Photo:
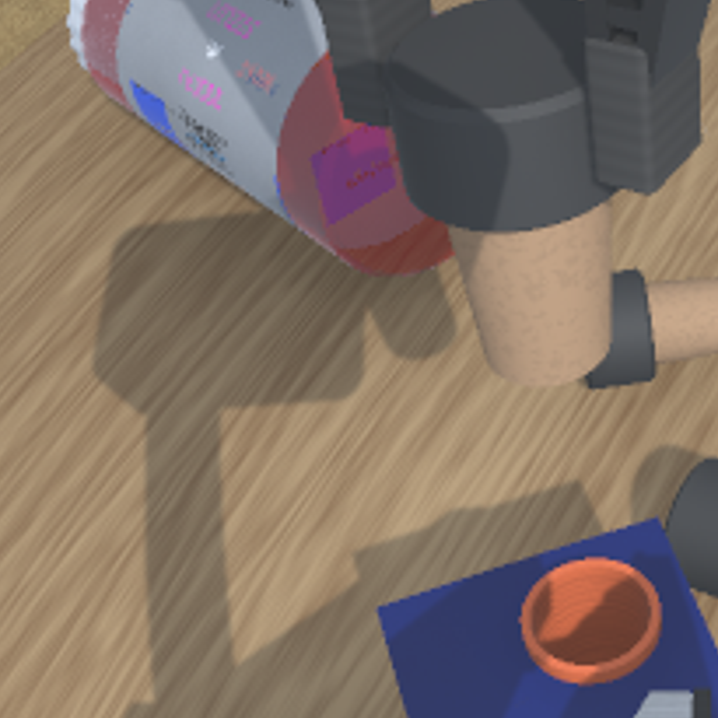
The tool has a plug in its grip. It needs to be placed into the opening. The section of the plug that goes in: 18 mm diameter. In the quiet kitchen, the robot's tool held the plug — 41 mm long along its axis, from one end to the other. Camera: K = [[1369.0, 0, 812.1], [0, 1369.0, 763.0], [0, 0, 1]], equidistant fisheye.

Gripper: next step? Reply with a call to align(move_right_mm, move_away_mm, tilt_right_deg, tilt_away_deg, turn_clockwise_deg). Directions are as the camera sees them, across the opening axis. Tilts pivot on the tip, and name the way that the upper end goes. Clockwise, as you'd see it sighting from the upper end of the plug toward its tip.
align(-0.2, 0.0, 0, 0, 0)
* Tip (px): [547, 342]
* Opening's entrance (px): [590, 614]
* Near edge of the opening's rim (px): [598, 664]
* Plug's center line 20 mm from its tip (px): [528, 210]
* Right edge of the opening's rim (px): [650, 603]
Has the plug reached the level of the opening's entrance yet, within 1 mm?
No
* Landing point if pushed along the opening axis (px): [591, 614]
